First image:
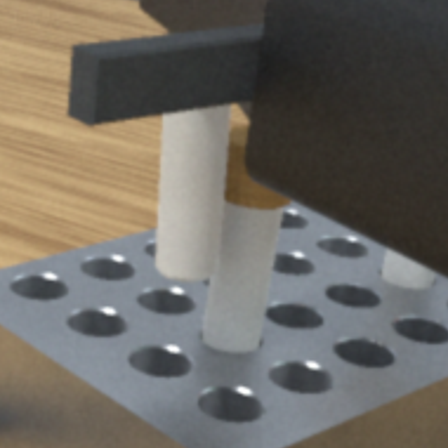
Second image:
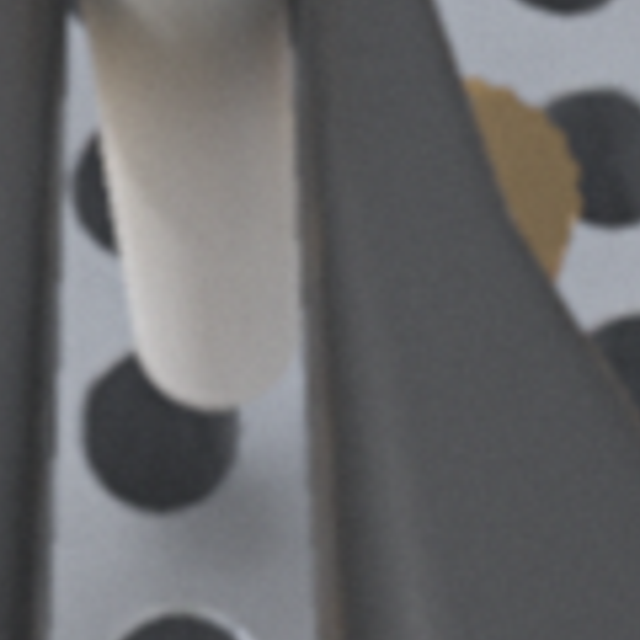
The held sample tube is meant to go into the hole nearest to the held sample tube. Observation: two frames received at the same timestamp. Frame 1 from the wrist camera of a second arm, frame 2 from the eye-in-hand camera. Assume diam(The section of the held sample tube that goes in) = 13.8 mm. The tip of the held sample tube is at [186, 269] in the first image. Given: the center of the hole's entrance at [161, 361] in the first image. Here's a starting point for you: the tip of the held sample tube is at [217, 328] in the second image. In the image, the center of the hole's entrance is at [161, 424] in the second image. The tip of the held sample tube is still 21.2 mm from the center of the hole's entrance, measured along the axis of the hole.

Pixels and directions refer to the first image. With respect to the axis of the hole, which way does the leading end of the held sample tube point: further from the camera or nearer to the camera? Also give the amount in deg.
1.0° further

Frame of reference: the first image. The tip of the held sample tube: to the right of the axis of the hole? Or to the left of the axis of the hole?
right

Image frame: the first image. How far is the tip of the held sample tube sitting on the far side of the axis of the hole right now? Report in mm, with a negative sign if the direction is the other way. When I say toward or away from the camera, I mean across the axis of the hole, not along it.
+3.7

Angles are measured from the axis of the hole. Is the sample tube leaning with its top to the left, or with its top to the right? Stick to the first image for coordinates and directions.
Top to the left

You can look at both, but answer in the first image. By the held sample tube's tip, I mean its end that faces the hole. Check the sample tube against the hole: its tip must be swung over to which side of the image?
Left

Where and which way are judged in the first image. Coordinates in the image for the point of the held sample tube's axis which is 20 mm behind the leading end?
[192, 181]

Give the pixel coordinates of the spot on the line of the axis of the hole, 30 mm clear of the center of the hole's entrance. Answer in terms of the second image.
[161, 295]

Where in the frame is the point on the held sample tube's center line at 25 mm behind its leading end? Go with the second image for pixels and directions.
[204, 192]

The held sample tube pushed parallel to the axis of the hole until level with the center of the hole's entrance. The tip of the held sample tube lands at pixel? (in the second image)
[213, 416]

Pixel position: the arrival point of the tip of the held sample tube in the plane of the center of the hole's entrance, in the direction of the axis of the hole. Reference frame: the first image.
[175, 355]
